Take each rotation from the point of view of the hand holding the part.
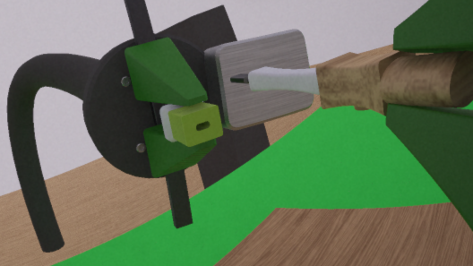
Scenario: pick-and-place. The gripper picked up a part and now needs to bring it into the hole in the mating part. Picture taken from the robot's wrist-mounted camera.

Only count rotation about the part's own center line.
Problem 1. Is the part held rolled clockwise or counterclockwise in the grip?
Counterclockwise
